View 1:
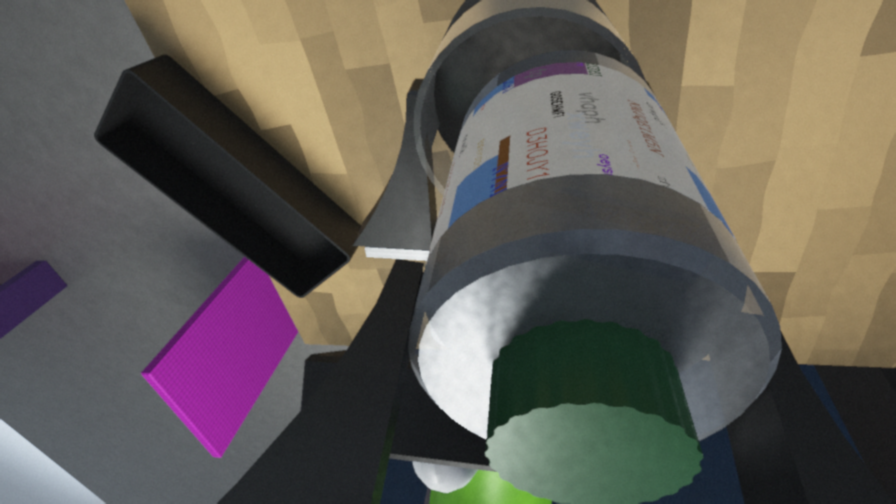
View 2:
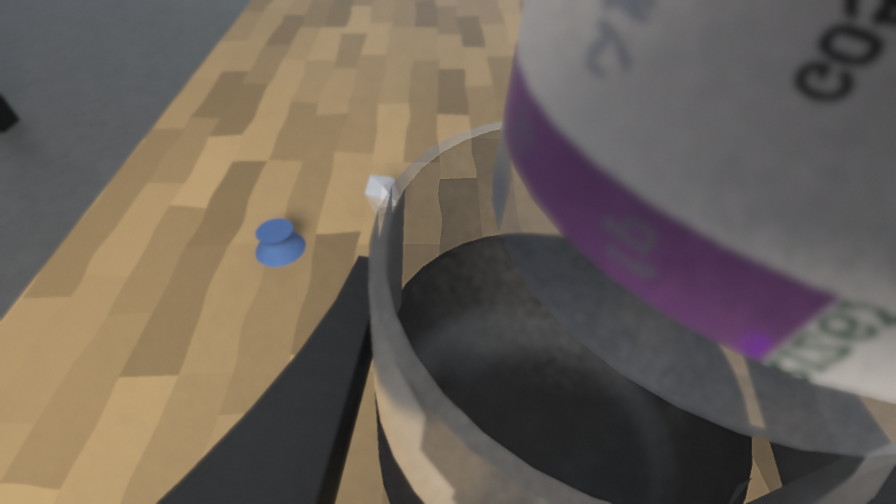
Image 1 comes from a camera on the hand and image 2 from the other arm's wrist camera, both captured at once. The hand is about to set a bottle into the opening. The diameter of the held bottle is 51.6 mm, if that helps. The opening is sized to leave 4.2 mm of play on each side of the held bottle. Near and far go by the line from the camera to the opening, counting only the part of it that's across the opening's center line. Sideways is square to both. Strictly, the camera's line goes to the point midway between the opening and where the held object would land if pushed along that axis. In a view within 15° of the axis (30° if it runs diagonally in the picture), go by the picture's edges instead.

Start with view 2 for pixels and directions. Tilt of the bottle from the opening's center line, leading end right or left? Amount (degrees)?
0 degrees
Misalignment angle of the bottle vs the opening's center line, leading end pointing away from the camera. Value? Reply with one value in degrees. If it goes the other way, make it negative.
1
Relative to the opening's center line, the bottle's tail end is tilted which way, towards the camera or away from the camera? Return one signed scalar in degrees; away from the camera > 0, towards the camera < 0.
-1
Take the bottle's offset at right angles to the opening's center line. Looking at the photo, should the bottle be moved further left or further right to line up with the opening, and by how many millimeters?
Further left, 6.9 mm
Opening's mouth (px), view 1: [527, 134]
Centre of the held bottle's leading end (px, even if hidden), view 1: [556, 149]
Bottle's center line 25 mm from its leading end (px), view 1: [562, 202]
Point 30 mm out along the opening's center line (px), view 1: [529, 191]
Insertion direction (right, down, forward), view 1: [0.12, -0.61, 0.78]
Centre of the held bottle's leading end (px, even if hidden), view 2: [712, 225]
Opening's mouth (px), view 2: [620, 254]
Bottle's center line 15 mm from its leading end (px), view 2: [795, 109]
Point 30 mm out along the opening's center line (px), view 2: [757, 9]
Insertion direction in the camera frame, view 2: [-0.09, 0.68, 0.73]
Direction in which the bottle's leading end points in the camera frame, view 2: [-0.07, 0.66, 0.74]
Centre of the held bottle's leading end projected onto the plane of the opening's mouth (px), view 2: [681, 268]
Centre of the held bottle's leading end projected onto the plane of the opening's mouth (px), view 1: [555, 137]
